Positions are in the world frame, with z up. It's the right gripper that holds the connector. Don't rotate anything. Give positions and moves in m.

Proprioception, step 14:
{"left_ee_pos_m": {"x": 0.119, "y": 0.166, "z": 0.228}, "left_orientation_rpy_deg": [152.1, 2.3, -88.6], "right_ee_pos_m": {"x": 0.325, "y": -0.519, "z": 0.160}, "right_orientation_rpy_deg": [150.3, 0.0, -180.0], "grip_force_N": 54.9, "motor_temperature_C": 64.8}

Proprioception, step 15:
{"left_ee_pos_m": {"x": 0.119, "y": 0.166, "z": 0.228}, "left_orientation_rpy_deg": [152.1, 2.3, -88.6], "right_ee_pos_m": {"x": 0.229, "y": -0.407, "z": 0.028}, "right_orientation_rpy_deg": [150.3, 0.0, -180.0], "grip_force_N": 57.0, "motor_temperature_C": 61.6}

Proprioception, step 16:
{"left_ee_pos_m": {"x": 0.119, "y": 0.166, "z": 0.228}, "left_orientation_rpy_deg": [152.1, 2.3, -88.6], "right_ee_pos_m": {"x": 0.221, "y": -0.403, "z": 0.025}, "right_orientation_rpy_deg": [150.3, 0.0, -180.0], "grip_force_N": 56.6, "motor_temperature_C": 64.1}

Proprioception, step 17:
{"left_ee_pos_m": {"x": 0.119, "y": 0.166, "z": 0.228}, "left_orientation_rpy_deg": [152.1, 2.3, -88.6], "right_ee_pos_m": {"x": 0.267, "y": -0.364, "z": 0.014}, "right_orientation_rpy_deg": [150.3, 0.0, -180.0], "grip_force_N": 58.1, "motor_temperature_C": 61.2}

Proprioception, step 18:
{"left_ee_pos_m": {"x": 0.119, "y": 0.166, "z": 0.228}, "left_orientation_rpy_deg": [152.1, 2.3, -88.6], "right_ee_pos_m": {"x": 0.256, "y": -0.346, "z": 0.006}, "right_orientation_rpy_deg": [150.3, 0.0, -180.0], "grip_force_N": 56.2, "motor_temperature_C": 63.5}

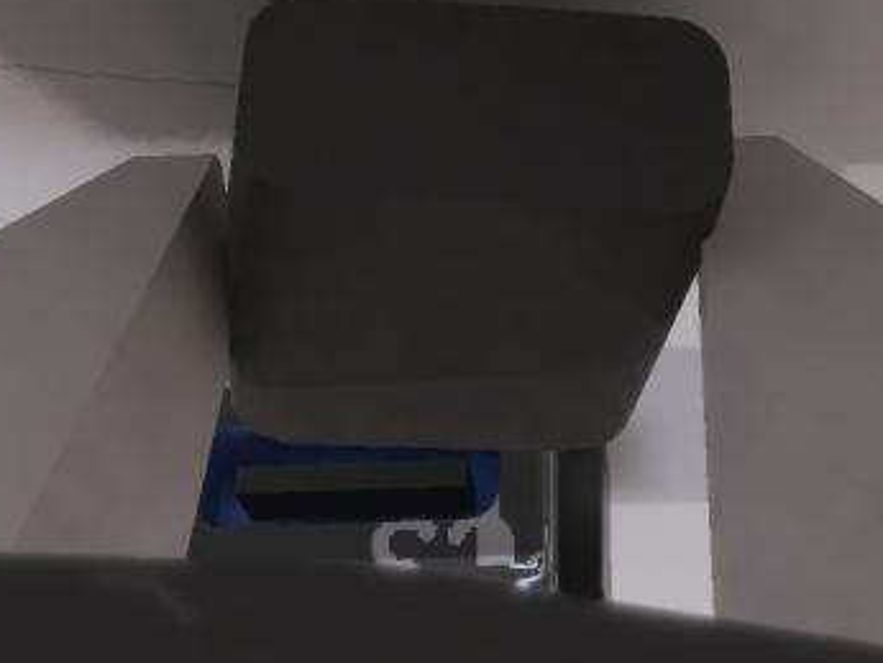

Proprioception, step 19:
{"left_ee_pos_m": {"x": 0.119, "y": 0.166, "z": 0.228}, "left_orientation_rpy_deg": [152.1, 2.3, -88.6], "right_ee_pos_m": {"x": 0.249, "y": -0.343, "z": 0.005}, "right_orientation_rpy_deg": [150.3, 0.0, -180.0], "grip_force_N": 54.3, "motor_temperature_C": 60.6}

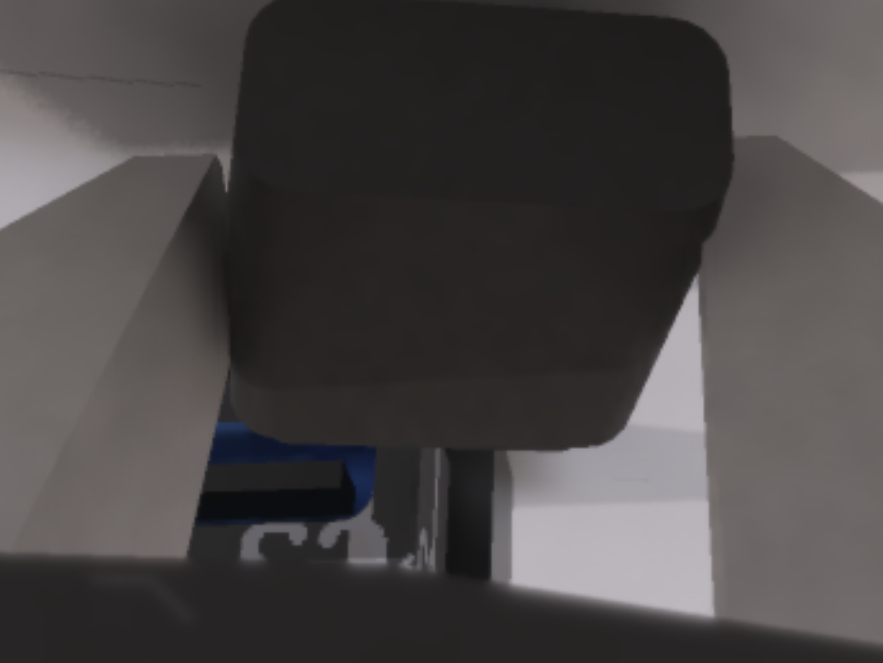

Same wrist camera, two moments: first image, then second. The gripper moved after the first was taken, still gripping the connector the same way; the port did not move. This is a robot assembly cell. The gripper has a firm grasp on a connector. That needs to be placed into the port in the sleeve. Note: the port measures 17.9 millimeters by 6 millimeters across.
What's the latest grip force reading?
54.3 N

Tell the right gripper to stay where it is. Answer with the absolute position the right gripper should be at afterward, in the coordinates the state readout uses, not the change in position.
{"x": 0.249, "y": -0.343, "z": 0.005}
